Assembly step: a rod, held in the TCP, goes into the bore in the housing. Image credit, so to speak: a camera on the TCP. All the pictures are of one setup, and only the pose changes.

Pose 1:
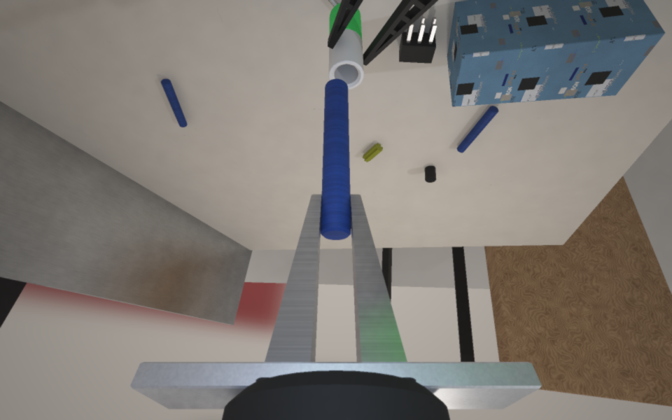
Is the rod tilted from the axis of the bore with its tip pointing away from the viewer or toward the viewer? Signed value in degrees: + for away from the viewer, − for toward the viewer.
+3.0
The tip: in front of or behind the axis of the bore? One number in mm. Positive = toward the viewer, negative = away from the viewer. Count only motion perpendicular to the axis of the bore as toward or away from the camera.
+3
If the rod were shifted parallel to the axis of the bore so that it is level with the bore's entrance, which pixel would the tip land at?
(336, 72)
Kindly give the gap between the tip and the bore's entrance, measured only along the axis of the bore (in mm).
12

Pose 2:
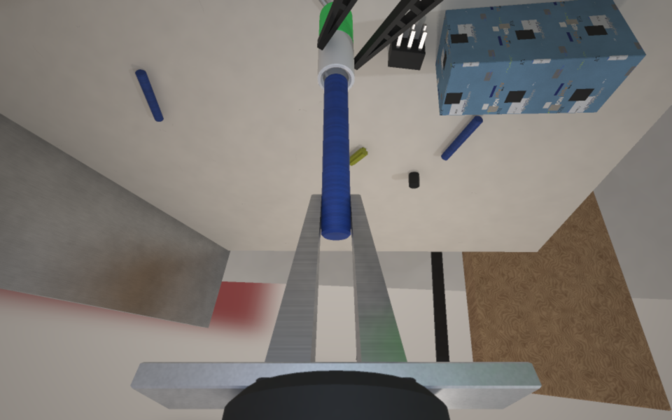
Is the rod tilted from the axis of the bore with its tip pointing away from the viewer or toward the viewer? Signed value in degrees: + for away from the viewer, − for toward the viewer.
0.0
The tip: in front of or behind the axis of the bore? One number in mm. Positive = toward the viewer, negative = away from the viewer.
0
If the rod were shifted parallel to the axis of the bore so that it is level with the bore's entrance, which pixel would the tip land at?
(335, 80)
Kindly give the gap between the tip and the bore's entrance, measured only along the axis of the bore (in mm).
1

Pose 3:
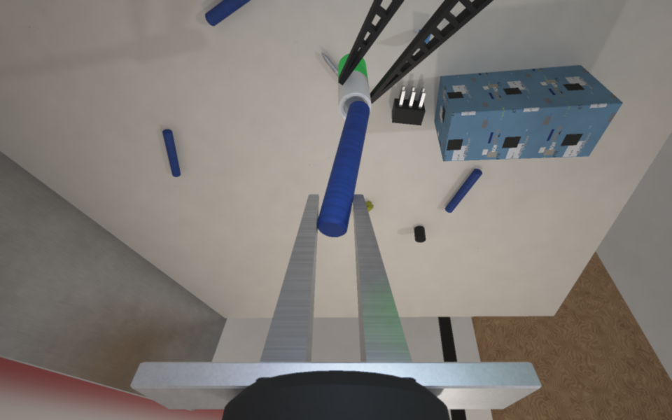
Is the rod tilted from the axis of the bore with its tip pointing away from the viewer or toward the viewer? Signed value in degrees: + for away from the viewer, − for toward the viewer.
+2.0
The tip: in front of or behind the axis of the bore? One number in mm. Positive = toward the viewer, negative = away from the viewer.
+2
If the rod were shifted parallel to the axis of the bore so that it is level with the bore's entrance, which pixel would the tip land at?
(358, 104)
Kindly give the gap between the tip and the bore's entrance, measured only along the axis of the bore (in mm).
6

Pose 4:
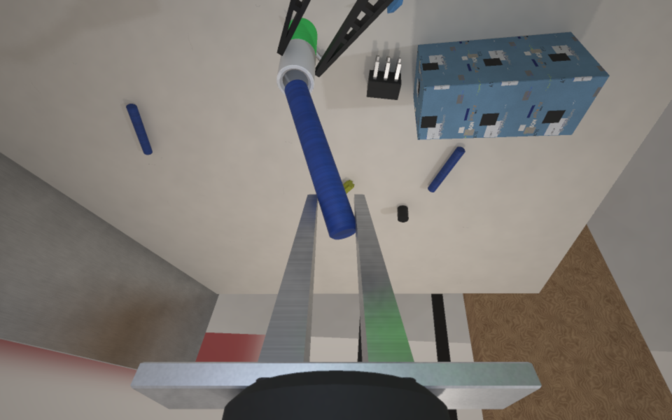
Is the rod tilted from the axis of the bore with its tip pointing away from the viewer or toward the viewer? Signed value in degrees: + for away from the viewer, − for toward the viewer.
-3.9
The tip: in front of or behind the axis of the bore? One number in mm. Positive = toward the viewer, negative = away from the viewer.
-2
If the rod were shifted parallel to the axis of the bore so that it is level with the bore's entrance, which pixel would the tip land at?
(295, 86)
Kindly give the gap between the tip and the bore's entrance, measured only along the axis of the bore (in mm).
2

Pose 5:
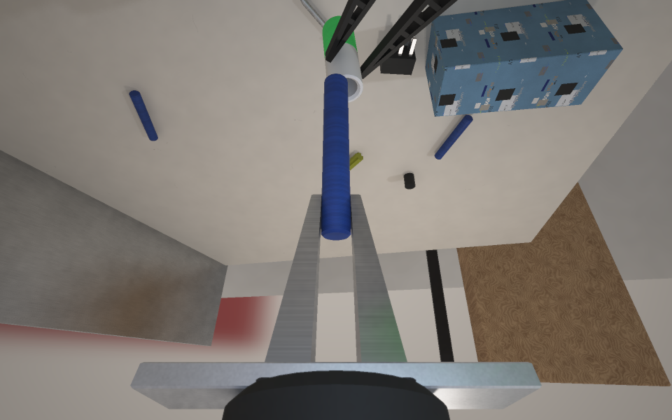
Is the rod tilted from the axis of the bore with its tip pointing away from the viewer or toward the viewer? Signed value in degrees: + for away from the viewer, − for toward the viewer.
-0.8
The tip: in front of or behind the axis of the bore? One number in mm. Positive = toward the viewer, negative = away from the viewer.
+9
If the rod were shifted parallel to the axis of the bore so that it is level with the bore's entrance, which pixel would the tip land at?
(335, 79)
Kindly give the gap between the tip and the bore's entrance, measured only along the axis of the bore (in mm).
2

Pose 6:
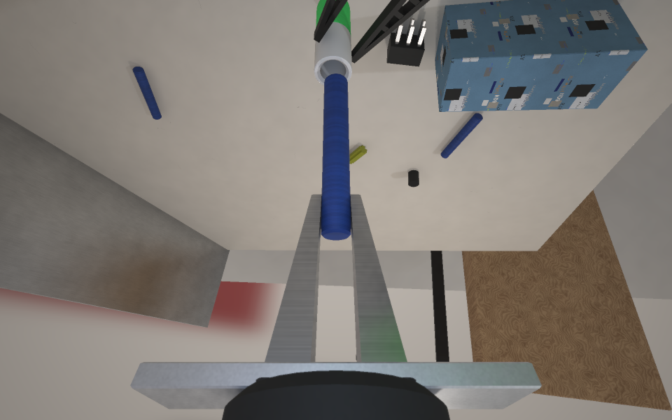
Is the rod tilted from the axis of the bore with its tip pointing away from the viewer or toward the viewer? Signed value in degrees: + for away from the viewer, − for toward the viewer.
0.0
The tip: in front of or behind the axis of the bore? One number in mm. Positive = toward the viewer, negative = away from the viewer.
-4
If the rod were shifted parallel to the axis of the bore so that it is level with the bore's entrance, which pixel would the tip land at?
(335, 78)
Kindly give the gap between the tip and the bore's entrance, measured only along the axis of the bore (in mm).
3
